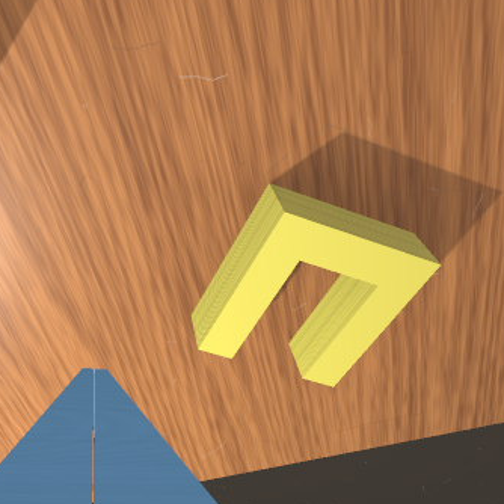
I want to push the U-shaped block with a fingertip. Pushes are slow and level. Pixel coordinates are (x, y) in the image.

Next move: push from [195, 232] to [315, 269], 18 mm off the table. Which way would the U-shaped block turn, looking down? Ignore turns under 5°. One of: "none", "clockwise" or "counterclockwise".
clockwise
